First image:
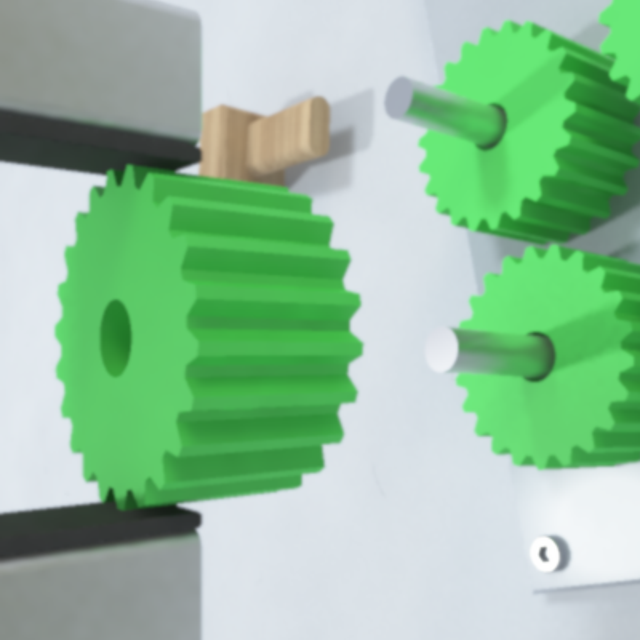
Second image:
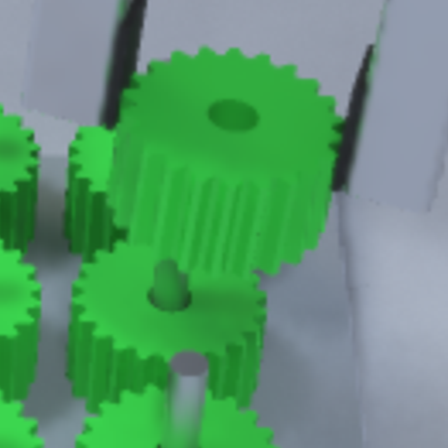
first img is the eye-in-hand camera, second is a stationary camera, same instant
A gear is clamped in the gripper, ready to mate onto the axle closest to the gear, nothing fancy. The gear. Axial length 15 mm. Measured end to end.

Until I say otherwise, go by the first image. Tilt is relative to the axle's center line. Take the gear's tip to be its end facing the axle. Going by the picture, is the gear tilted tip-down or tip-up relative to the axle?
tip-up
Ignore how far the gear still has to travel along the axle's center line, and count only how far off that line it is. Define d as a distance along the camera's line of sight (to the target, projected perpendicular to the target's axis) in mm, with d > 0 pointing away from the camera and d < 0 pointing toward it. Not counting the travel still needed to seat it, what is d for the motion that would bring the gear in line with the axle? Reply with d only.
3
